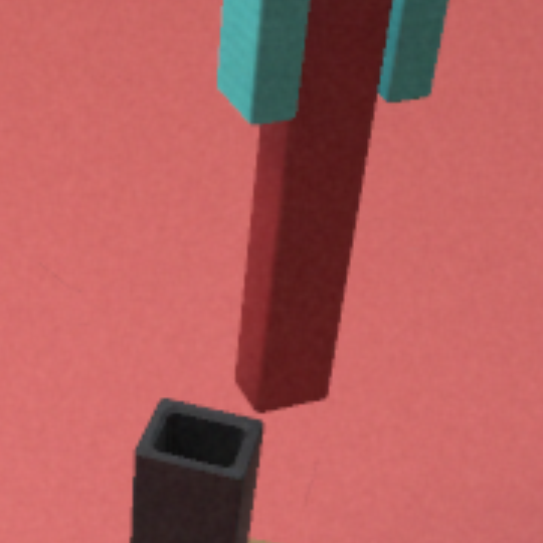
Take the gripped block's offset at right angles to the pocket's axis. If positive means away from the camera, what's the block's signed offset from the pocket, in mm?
+6.2 mm

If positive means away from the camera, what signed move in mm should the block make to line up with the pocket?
-6.2 mm

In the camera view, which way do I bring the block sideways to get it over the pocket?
To the left

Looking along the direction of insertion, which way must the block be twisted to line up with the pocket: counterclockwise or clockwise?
clockwise
